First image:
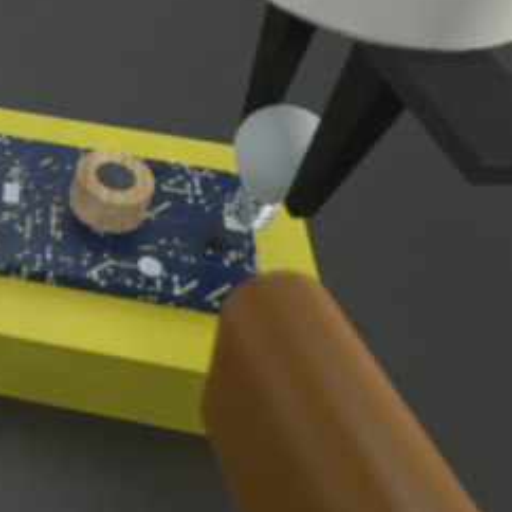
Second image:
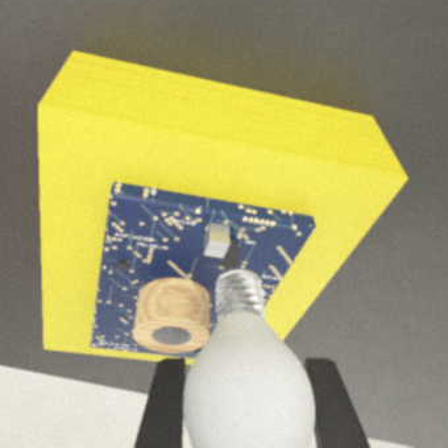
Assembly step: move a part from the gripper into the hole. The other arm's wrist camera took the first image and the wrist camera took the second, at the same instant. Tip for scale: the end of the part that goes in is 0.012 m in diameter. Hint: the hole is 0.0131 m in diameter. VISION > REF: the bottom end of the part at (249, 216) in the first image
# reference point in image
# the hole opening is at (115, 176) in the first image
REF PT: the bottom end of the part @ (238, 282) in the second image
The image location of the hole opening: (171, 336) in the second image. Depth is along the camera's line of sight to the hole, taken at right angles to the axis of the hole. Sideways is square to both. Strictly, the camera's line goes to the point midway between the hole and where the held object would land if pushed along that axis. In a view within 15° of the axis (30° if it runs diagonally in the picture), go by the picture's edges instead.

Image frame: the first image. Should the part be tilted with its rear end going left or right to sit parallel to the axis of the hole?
Left
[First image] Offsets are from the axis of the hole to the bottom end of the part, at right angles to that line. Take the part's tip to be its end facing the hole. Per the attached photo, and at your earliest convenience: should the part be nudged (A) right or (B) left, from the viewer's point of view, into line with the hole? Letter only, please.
B
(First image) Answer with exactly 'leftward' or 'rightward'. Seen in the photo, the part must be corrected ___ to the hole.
leftward
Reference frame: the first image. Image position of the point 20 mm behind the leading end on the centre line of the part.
(273, 170)
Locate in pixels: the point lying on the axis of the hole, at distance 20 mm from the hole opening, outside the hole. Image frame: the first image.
(129, 129)
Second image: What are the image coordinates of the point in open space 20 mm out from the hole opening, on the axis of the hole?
(165, 408)
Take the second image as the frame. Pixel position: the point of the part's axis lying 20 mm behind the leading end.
(244, 363)
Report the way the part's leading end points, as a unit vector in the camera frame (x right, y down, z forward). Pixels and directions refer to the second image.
[-0.02, -0.58, 0.82]
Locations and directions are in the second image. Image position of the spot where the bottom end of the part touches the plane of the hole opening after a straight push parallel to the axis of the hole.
(237, 272)
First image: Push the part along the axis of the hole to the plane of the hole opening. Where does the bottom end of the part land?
(246, 222)
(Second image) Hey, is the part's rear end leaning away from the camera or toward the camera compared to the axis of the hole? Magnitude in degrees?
Toward, 2°
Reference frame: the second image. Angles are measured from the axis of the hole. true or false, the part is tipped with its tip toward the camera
false
